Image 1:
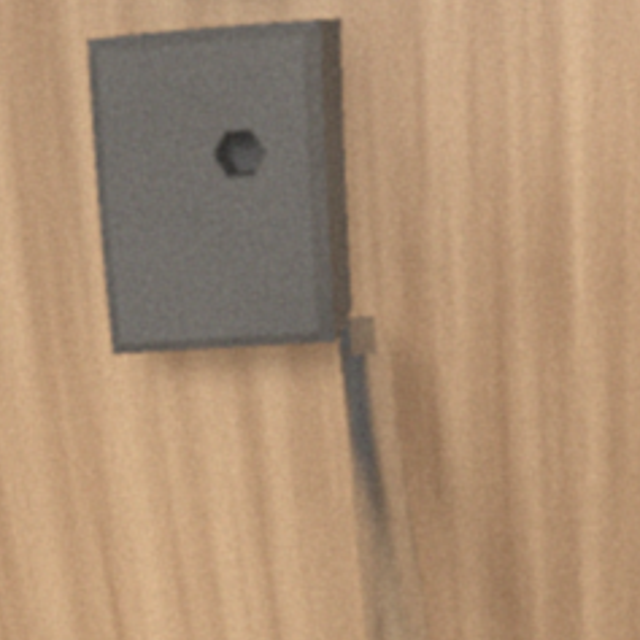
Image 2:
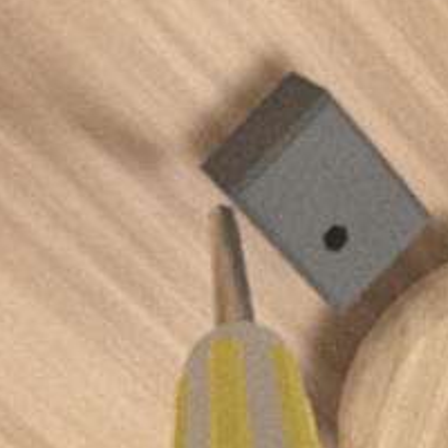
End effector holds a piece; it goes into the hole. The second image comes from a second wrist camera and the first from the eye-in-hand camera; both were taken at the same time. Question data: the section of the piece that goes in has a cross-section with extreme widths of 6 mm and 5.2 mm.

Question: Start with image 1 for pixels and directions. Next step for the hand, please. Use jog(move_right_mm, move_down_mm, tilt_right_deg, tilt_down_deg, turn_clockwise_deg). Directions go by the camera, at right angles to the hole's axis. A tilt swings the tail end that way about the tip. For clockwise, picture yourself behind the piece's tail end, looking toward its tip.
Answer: jog(-13.9, -23.1, -8, -16, 0)
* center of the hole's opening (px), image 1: (238, 154)
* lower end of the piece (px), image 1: (362, 333)
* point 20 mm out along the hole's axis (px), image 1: (201, 175)
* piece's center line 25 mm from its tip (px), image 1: (374, 445)
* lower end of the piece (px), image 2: (222, 217)
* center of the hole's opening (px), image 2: (336, 238)
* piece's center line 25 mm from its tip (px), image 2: (226, 249)
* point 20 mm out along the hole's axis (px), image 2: (376, 272)
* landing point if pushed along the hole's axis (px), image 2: (220, 216)
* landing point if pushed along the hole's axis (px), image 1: (362, 331)
